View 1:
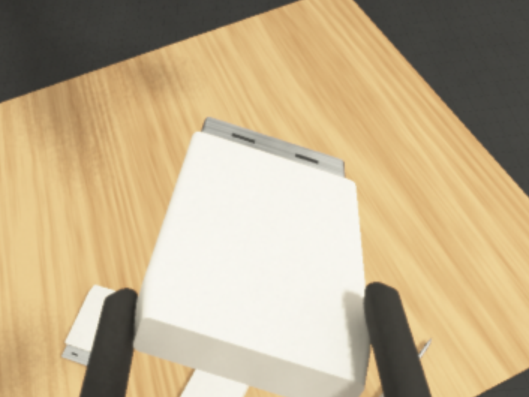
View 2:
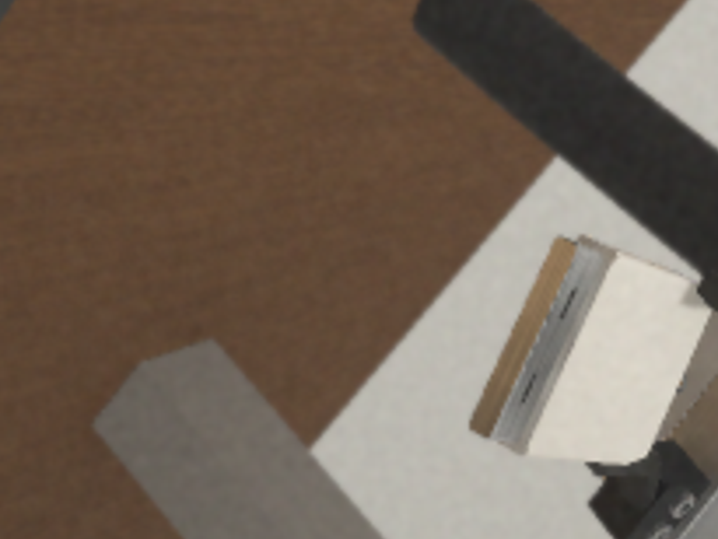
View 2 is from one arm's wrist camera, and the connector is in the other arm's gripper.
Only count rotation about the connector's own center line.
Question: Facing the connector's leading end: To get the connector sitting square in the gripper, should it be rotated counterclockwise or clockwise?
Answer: Clockwise

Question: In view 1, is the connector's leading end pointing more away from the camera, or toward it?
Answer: Away
